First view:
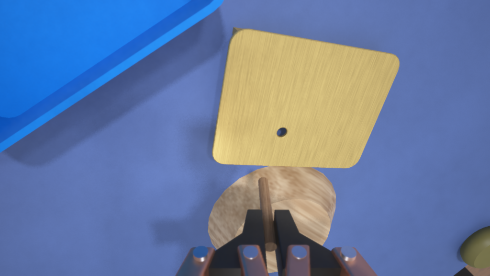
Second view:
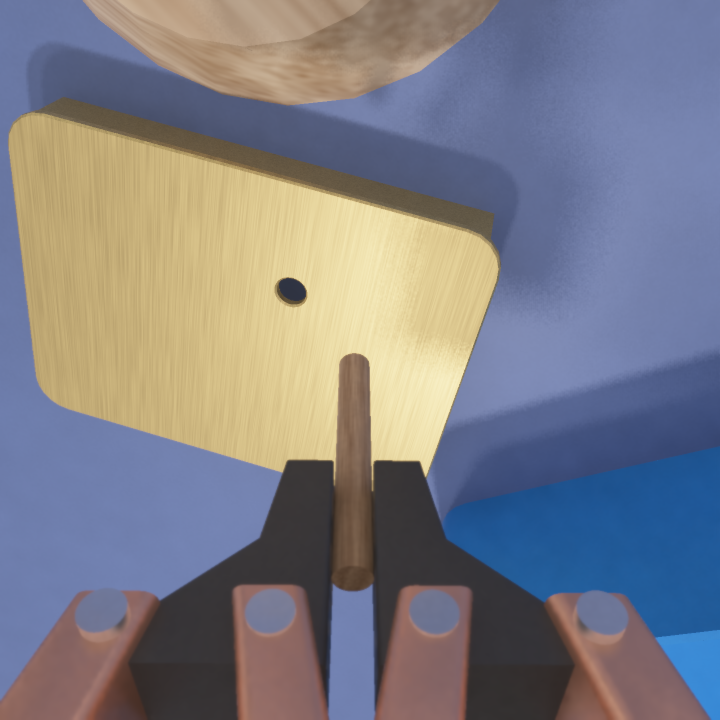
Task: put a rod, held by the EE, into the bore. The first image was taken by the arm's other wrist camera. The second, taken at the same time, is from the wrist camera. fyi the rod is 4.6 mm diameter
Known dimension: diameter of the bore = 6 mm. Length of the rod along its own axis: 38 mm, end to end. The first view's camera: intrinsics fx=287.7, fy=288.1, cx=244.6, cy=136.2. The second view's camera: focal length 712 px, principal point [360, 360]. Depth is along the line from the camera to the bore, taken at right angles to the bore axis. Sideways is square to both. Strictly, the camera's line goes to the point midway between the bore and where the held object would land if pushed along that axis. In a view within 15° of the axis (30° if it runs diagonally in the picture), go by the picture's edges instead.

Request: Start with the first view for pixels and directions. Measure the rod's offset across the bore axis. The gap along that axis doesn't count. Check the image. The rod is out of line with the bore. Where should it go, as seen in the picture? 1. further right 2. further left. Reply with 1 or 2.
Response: 1
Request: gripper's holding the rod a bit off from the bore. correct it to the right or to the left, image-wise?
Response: to the right
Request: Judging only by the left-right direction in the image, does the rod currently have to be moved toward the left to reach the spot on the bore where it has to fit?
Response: No
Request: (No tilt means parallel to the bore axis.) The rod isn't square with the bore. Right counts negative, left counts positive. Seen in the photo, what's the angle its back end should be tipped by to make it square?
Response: -10°
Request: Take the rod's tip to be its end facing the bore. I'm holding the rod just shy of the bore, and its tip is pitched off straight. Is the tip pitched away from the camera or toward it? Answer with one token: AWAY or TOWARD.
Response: AWAY
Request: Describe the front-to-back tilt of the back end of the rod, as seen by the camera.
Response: Leaning toward the camera
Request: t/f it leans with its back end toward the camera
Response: true
